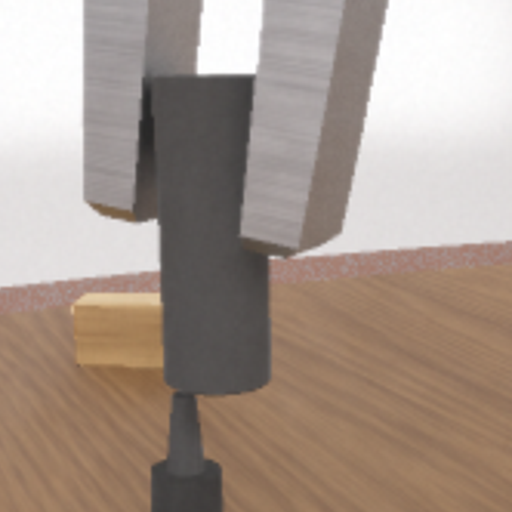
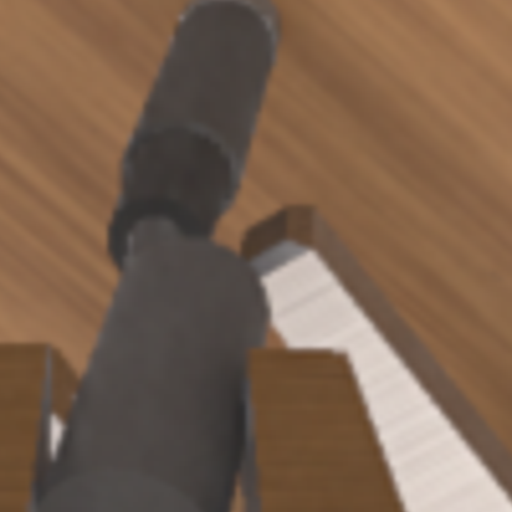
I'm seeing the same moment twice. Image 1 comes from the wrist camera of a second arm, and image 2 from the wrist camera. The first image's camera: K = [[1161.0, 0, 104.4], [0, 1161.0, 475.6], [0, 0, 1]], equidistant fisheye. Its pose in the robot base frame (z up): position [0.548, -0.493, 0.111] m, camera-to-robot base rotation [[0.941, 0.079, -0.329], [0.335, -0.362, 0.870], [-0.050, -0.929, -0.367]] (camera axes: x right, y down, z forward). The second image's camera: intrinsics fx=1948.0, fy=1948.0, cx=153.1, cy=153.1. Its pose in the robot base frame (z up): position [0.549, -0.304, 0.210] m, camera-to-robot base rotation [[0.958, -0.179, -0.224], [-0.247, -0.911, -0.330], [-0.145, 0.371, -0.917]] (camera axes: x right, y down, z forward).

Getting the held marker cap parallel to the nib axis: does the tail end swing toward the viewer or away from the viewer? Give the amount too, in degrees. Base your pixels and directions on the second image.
0 degrees

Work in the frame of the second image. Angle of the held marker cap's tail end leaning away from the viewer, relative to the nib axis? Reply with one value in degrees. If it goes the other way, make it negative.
0

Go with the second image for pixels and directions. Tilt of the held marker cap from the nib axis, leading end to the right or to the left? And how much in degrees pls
0 degrees

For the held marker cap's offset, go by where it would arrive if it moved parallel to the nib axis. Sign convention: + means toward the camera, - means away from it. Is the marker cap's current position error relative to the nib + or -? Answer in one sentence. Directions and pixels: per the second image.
The error is +.

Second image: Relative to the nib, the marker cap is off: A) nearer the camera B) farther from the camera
A
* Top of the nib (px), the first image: (183, 394)
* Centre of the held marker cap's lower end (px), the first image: (217, 380)
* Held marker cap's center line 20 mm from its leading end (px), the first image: (213, 211)
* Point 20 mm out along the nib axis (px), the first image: (178, 229)
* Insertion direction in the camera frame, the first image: [0.05, 0.93, 0.37]
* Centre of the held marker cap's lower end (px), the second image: (192, 307)
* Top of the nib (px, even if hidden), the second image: (139, 291)
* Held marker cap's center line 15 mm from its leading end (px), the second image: (166, 398)
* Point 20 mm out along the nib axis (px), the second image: (97, 412)
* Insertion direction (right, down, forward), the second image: [0.14, -0.37, 0.92]
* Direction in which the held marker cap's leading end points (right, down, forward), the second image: [0.14, -0.37, 0.92]
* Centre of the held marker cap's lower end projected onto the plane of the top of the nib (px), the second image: (196, 294)
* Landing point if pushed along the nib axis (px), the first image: (217, 399)
